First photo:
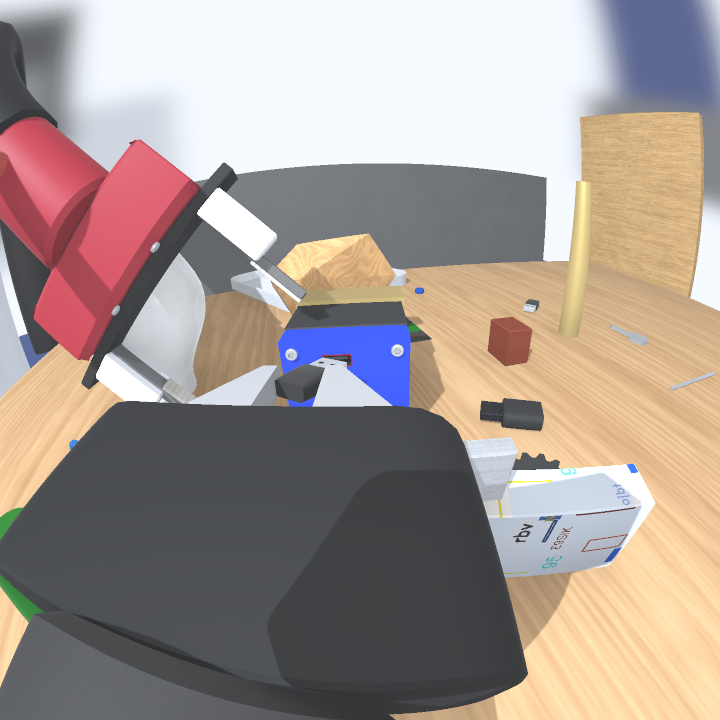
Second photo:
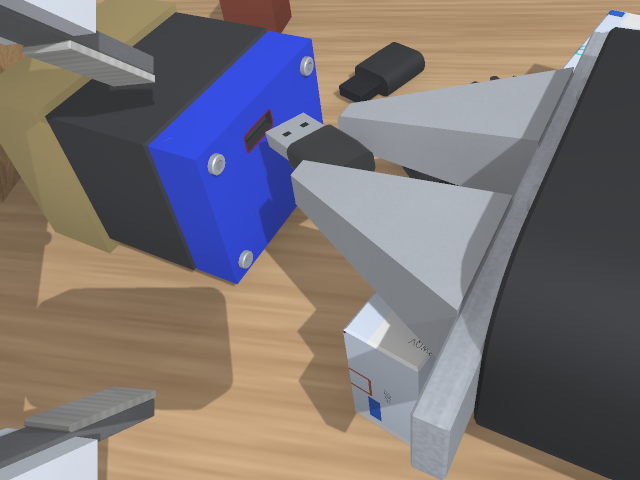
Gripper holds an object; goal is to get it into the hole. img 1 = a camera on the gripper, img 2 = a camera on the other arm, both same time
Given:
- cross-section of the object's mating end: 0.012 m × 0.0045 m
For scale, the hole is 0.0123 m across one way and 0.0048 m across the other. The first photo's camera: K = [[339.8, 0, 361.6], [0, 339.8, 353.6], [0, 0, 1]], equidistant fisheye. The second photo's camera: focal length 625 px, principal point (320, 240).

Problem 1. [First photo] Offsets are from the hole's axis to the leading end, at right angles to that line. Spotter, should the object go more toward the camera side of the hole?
No
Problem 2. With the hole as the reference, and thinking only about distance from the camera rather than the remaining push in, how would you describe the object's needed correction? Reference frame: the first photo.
Further from the camera
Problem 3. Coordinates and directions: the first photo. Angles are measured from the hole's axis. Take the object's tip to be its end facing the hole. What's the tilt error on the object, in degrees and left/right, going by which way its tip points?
27.8° right
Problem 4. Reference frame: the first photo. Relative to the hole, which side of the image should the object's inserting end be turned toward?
Left
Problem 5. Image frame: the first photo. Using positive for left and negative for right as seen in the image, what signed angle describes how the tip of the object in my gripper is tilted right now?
-27.8°
